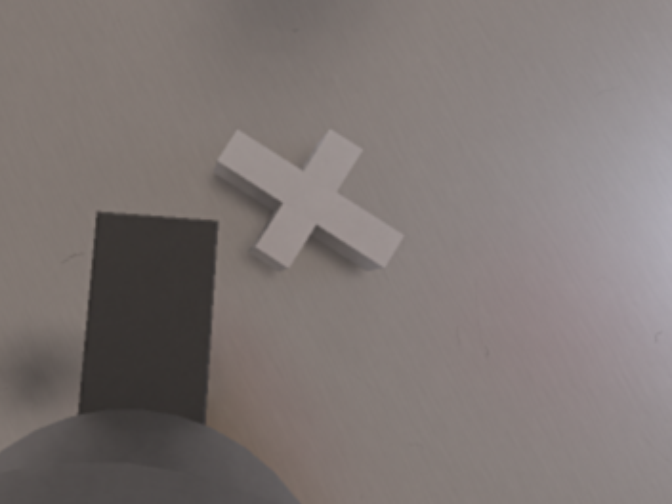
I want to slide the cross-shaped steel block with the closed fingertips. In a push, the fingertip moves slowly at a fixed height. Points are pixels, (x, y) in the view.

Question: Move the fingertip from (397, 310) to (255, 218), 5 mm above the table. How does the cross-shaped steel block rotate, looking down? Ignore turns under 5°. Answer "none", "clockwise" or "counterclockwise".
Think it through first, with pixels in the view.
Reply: In the view, it goes mostly left.
The center of mass is at (303, 202).
The push's line passes below the center of mass.
Pushing left, below the center of mass, turns it clockwise.
Answer: clockwise
